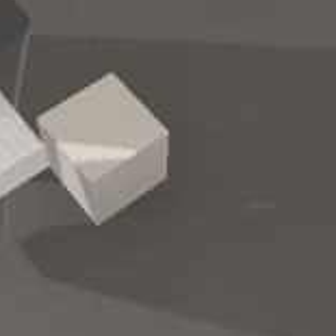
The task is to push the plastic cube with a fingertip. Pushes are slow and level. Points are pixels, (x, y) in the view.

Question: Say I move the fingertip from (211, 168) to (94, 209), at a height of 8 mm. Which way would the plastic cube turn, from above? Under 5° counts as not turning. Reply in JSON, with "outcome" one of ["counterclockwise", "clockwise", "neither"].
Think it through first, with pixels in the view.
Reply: In the view, it goes mostly left.
The center of mass is at (104, 149). Projected to the push's height, it's at (105, 157).
The push's line passes below the center of mass.
Pushing left, below the center of mass, turns it clockwise.
Answer: {"outcome": "clockwise"}
